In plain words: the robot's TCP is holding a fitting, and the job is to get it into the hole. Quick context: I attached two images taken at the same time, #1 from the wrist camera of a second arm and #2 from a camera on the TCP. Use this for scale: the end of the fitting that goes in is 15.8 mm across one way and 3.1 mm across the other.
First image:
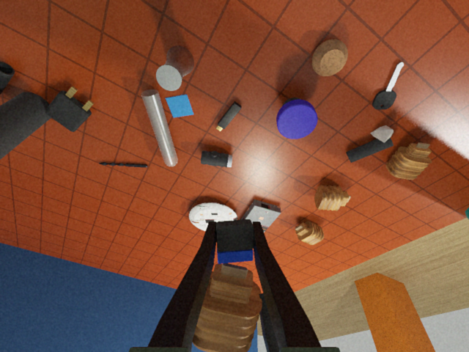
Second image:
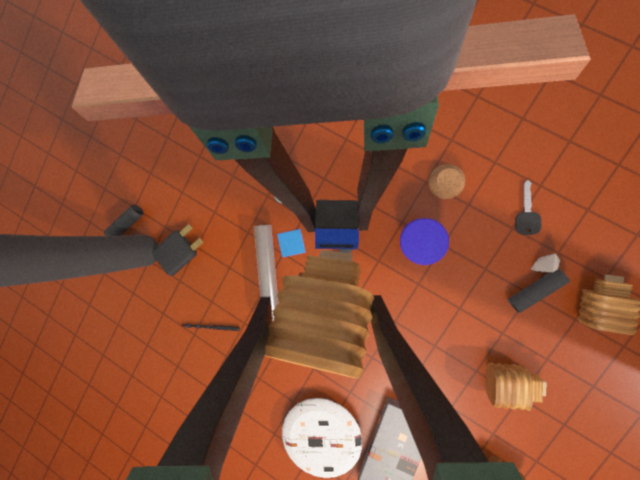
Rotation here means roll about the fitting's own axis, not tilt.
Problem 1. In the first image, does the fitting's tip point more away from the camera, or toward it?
Toward

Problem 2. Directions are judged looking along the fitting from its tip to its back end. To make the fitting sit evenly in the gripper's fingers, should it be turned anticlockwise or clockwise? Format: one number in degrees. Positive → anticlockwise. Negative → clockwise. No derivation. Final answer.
12
